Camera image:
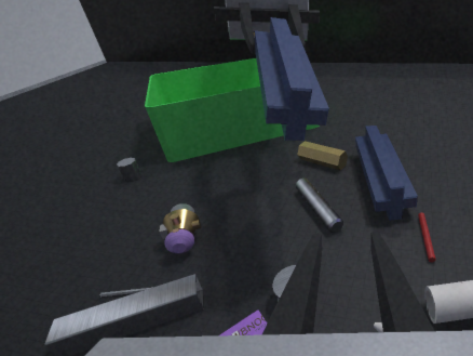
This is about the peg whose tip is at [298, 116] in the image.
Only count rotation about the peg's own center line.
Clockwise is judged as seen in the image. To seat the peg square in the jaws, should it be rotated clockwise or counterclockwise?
counterclockwise
